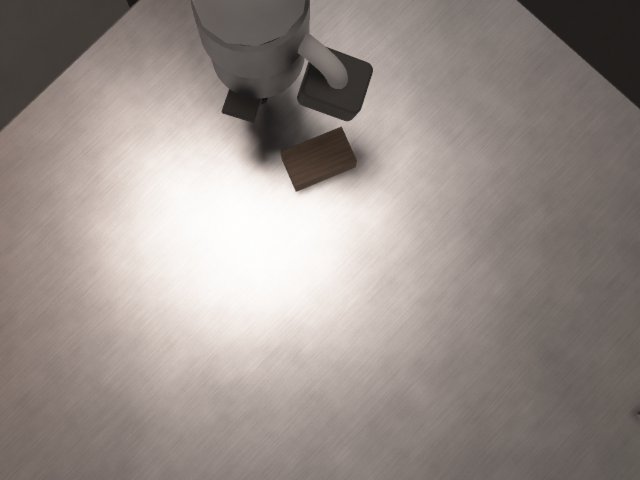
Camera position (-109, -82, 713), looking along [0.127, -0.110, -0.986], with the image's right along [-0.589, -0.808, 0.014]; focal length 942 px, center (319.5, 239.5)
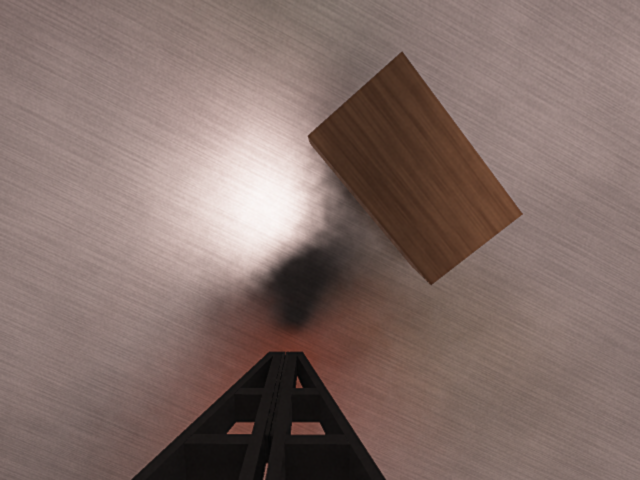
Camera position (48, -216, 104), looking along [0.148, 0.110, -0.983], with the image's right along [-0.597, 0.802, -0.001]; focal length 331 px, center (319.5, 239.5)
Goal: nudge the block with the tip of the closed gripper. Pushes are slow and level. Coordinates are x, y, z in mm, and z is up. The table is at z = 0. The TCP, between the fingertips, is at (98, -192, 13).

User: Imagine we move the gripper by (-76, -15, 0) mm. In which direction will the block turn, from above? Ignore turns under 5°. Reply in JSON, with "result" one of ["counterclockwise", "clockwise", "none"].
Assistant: {"result": "clockwise"}

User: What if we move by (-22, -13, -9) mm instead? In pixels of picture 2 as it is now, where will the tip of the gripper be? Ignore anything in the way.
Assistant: (295, 271)

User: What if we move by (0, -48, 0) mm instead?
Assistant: (148, 269)

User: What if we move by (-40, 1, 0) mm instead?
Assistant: (371, 261)
